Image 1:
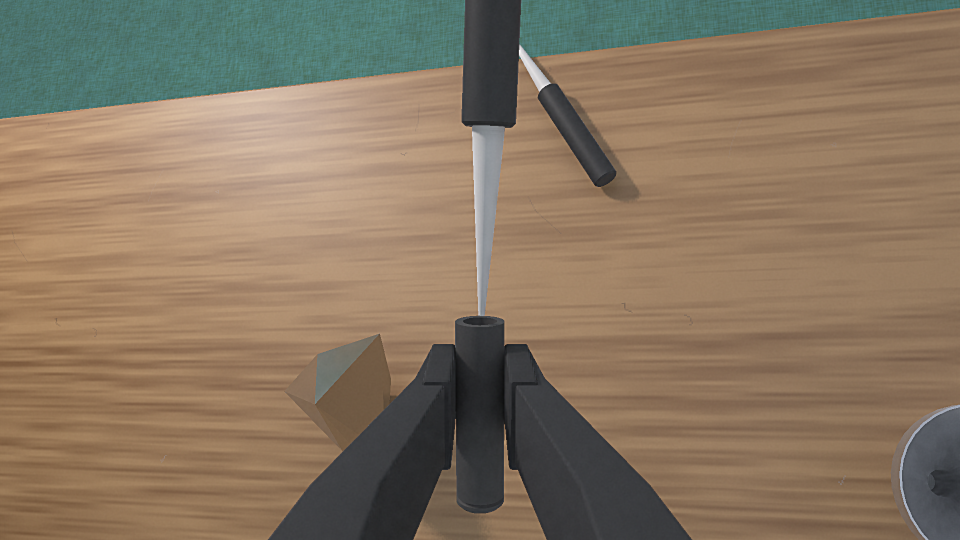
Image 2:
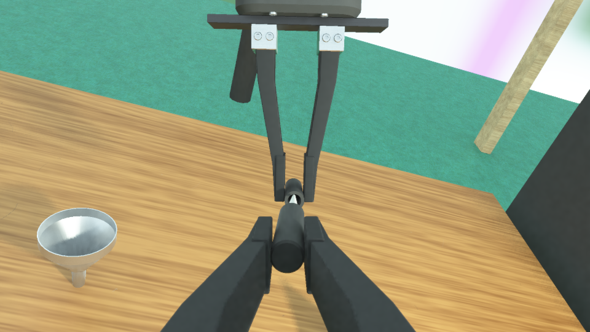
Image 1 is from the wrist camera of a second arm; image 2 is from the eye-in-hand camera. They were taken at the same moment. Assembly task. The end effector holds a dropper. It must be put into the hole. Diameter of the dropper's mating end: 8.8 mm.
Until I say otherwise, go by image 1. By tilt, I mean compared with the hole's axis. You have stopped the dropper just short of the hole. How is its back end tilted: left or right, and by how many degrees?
Right, 2°
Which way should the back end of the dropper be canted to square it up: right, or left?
It should be canted left.
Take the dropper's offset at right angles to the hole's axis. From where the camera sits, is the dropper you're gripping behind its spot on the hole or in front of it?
In front
